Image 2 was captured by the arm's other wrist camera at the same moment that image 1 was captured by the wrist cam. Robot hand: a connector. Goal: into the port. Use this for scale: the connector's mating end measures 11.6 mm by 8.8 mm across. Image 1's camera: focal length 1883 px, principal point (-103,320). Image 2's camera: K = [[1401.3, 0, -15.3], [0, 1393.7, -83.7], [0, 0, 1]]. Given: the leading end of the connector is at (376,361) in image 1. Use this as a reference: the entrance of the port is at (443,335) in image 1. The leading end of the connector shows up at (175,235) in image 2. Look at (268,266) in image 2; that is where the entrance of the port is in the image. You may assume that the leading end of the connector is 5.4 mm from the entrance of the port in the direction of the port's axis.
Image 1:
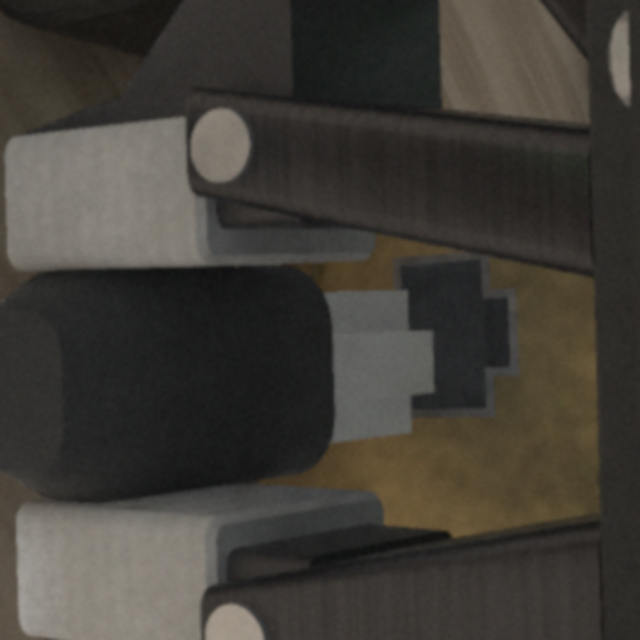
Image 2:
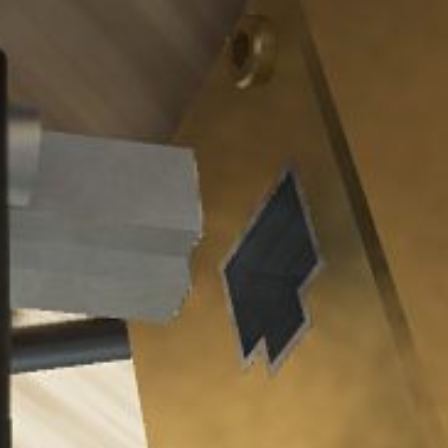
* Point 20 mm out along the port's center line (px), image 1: (317,329)
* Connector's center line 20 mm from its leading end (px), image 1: (226,373)
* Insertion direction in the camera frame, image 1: [0.69, 0.03, 0.73]
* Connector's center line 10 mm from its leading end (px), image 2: (36,219)
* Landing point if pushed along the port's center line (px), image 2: (246,241)
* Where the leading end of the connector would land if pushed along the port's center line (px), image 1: (407,361)

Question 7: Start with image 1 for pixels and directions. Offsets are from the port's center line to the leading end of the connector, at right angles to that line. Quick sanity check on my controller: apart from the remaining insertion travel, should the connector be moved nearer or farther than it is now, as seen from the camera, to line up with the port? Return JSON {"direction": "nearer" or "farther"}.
{"direction": "nearer"}

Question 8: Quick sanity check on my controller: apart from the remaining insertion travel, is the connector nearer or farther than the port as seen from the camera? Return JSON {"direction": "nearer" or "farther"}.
{"direction": "farther"}

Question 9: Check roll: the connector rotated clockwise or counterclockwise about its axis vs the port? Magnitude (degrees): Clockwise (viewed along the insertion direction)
2.5 degrees clockwise

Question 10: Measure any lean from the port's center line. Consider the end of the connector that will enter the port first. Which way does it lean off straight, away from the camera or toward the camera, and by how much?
Toward the camera, 4.1°

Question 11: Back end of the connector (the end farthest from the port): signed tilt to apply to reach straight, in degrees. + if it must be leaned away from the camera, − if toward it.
-4.1°

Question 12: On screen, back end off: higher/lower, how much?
Lower, 3.6°

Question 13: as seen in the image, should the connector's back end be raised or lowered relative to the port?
it should be raised.
